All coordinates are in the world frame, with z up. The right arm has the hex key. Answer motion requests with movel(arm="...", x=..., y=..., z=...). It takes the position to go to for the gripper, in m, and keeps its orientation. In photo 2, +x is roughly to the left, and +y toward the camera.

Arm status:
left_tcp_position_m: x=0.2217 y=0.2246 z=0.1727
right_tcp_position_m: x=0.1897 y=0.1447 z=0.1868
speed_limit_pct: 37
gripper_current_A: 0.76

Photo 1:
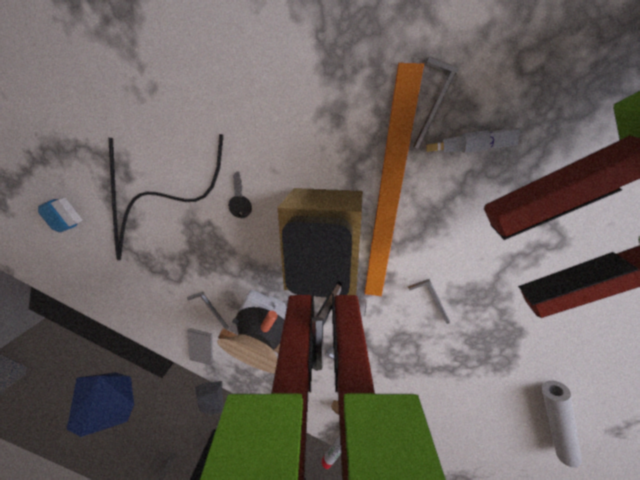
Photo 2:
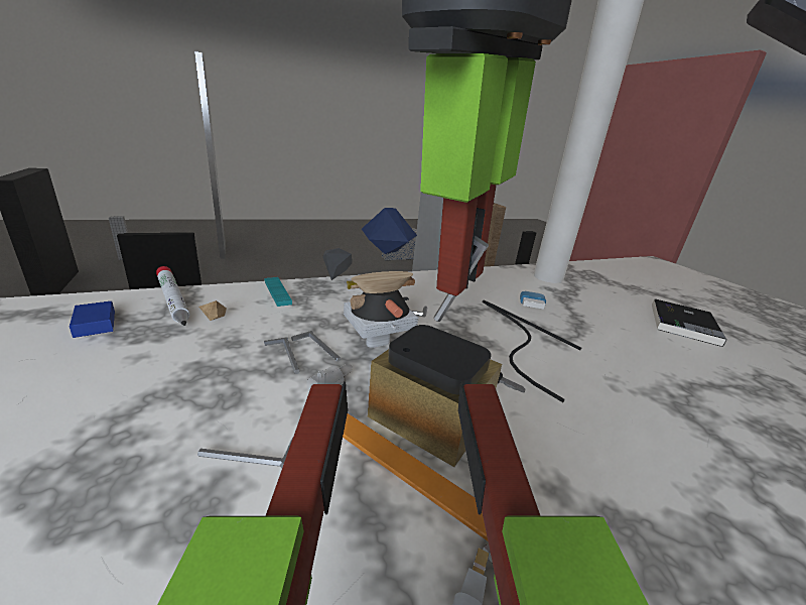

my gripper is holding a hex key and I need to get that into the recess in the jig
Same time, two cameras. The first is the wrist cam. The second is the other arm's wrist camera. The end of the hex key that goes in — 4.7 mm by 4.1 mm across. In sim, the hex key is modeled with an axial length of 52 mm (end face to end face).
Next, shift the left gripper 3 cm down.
movel(arm="left", x=0.2217, y=0.2246, z=0.1427)

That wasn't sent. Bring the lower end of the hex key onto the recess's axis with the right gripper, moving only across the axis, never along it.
movel(arm="right", x=0.2038, y=0.1331, z=0.1868)

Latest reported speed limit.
37%
